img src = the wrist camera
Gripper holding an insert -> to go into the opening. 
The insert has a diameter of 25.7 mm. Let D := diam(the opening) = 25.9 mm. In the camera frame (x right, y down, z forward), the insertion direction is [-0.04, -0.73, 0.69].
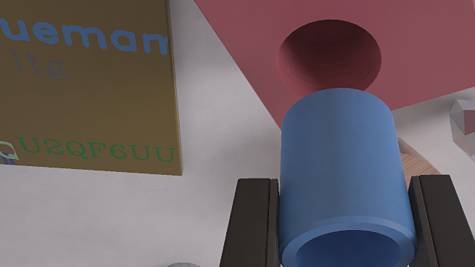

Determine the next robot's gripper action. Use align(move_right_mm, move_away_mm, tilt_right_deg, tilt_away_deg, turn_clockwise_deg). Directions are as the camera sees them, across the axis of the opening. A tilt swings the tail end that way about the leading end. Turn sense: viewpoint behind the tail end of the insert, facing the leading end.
align(-0.9, -4.8, 0, 0, 0)
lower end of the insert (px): (337, 129)
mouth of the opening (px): (329, 64)
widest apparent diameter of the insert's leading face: 113 px
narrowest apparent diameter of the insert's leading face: 76 px
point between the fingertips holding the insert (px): (343, 199)
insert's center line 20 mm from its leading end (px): (343, 203)
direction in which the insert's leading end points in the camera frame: [-0.04, -0.73, 0.68]
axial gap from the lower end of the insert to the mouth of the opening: 18 mm
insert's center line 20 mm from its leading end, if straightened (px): (343, 202)
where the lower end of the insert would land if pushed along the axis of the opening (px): (333, 78)
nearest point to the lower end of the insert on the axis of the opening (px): (332, 115)
